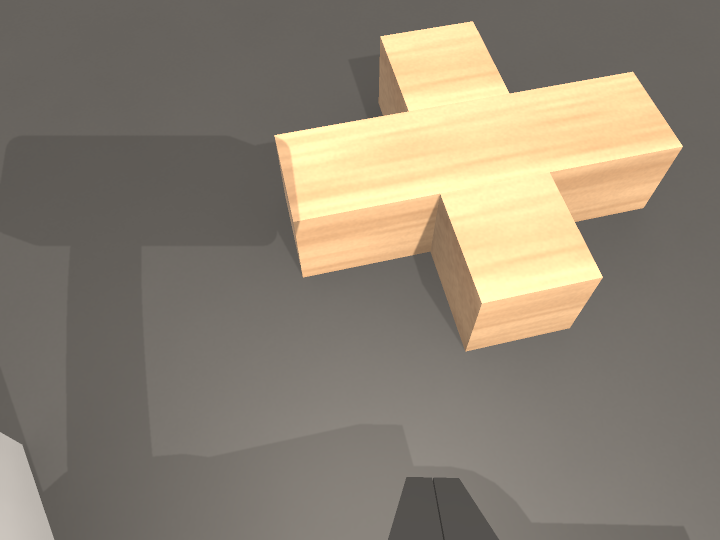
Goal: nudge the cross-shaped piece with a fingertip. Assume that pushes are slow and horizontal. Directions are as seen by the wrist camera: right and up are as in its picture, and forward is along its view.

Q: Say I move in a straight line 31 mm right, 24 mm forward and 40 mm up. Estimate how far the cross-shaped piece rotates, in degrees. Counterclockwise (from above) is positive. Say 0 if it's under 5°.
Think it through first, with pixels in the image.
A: The push goes from [430, 511] to [575, 263].
In the image, it goes mostly up.
The center of mass is at [469, 173]. Projected to the push's height, it's at [470, 166].
The push's line passes right of the center of mass.
Pushing up, right of the center of mass, turns it counterclockwise.
Answer: 18
